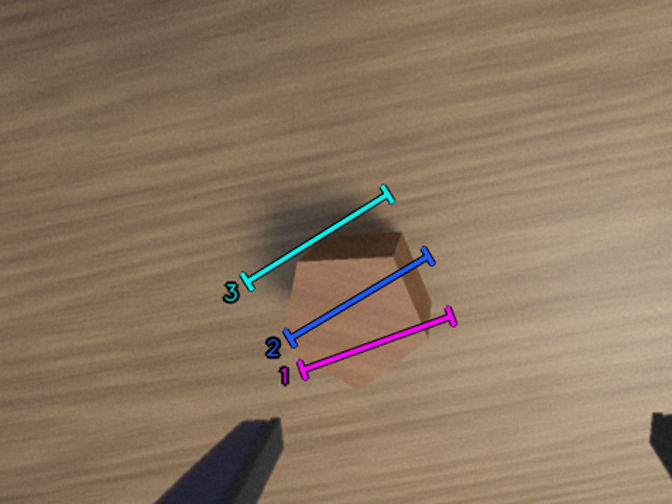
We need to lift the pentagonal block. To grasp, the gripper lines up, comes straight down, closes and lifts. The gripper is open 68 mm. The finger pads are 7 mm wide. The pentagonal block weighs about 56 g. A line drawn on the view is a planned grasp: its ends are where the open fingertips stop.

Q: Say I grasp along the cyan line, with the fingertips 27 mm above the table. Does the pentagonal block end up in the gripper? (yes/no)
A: no
